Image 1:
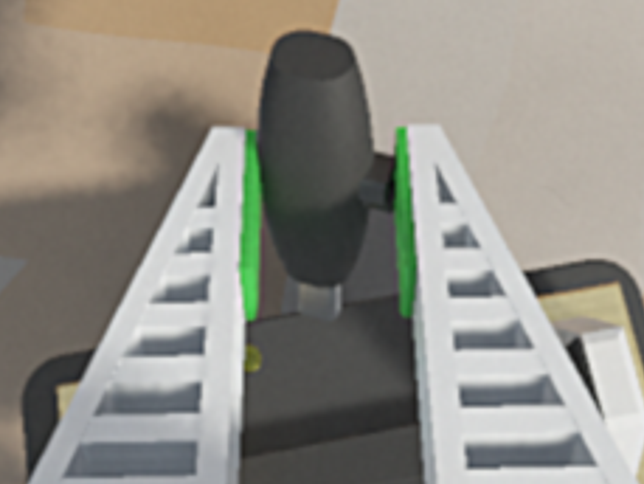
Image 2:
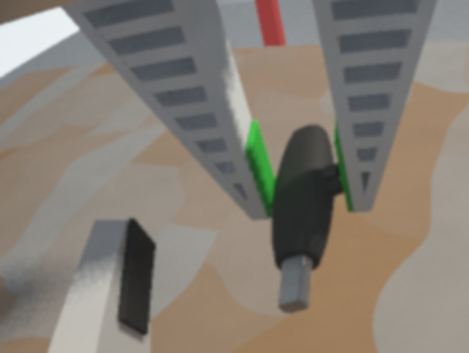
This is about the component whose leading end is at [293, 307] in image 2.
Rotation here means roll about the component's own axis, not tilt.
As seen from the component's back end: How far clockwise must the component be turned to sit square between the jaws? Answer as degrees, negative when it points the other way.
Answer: -19
